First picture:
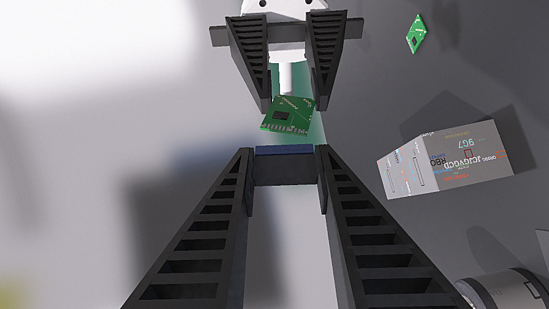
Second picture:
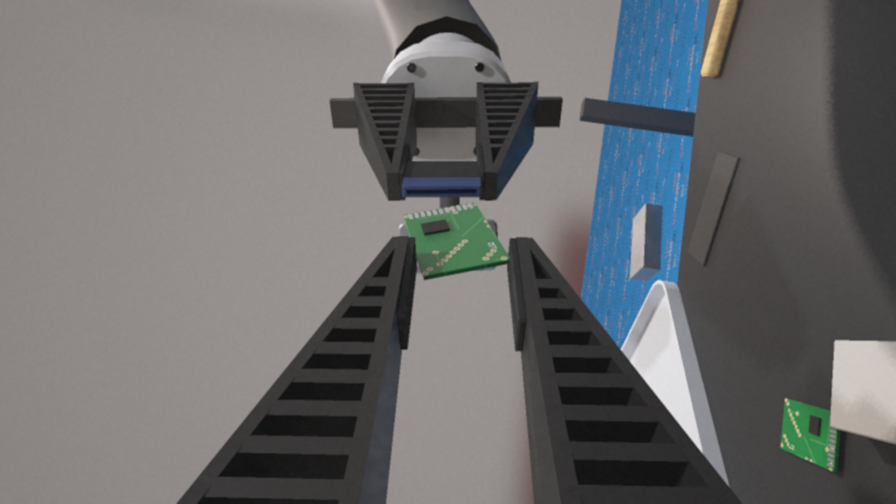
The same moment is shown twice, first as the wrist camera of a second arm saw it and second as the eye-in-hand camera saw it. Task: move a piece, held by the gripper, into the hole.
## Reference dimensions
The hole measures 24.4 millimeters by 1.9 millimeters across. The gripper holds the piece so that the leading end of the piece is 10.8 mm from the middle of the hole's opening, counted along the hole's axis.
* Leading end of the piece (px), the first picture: (282, 132)
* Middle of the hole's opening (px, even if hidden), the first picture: (284, 148)
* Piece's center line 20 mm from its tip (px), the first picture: (290, 112)
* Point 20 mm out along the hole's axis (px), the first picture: (283, 124)
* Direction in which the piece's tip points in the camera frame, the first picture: [-0.23, 0.61, -0.76]
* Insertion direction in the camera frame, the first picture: [0.00, 0.63, -0.77]
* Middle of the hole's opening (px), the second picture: (441, 191)
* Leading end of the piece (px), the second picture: (439, 210)
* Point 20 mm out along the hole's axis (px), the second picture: (440, 219)
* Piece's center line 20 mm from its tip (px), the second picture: (453, 239)
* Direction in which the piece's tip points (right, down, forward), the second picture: [-0.22, -0.50, 0.84]
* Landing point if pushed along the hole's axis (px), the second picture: (440, 196)
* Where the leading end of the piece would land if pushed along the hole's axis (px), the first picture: (283, 145)

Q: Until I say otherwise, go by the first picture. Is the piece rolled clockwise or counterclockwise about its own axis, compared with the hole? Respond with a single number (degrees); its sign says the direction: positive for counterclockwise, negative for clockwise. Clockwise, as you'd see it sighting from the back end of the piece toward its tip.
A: +4

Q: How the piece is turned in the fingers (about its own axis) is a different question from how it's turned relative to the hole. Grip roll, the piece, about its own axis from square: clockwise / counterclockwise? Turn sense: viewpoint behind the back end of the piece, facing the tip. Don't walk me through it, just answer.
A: Counterclockwise

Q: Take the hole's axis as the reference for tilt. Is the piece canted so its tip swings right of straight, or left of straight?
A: Left

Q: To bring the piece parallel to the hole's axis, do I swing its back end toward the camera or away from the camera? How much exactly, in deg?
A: Toward, 1°

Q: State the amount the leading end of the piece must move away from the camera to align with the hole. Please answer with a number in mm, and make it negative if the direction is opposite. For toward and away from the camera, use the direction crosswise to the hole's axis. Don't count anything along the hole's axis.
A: +1.7
